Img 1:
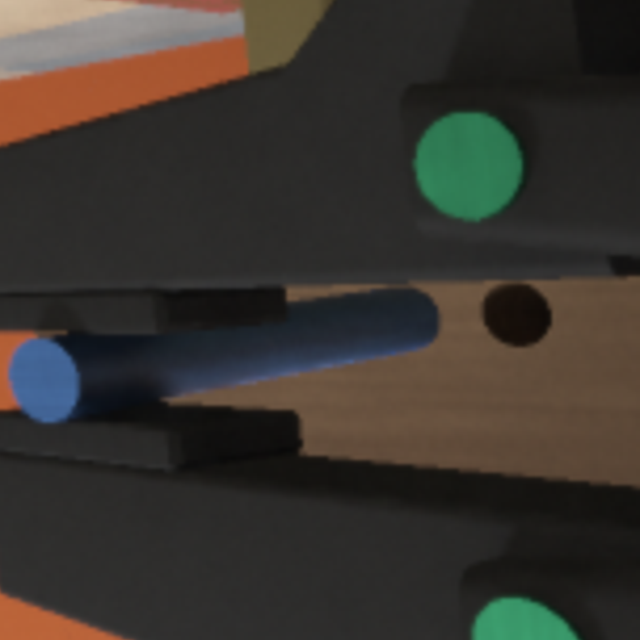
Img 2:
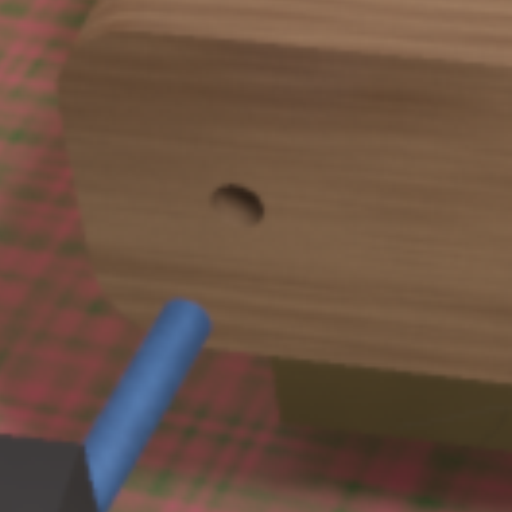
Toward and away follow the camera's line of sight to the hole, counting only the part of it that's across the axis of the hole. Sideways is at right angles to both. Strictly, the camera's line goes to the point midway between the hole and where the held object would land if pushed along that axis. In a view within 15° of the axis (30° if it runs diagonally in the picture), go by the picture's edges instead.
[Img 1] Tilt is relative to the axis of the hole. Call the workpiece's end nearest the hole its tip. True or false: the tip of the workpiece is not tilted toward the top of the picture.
False

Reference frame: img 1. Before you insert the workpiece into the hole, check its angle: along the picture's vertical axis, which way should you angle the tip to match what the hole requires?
Down

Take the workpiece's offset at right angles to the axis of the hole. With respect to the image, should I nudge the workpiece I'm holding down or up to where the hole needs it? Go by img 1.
down

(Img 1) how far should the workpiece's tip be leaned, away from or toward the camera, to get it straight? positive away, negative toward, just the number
-4°

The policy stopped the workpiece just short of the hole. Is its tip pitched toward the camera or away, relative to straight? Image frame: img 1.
Its tip is pitched away from the camera.

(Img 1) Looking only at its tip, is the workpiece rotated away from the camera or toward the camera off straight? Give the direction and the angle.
Away from the camera, 4°
